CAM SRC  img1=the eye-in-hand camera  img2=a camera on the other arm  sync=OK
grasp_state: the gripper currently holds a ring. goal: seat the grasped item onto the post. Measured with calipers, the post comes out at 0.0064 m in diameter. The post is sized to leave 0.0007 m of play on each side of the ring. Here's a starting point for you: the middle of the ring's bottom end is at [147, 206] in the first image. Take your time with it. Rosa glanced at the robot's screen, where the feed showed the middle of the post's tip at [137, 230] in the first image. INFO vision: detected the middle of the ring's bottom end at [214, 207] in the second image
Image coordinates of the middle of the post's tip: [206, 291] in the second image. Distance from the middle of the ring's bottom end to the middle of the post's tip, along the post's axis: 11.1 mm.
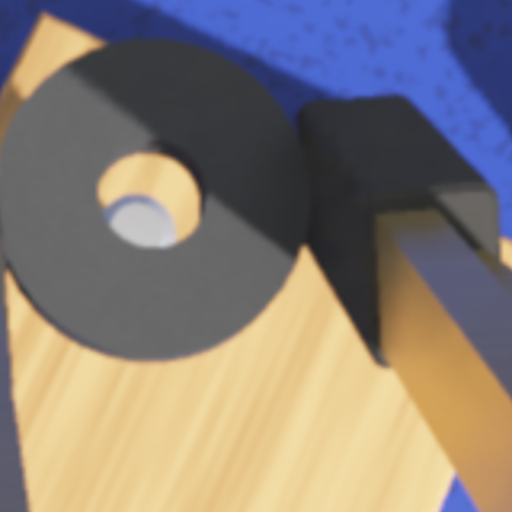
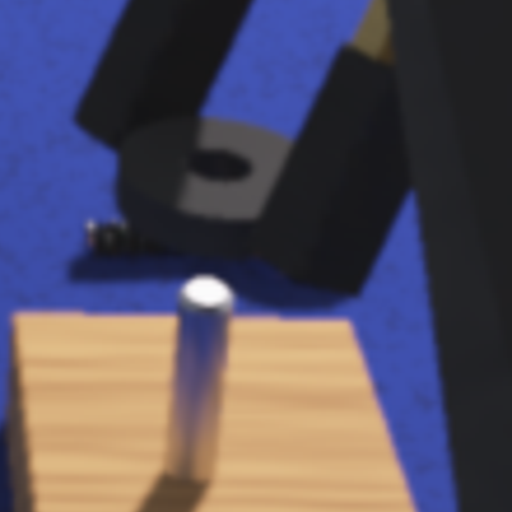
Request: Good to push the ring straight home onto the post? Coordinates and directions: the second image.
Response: Yes. It's lined up and straight, so slide it straight on.
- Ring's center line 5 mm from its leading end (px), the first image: [152, 193]
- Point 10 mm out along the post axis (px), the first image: [146, 208]
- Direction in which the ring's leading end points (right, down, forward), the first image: [-0.04, 0.34, 0.94]
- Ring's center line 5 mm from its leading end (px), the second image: [218, 168]
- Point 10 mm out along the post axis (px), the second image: [214, 215]
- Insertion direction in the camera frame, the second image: [-0.05, 0.94, 0.33]
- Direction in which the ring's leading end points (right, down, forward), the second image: [-0.05, 0.94, 0.33]
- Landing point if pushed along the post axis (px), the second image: [206, 291]
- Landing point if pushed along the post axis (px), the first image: [137, 230]
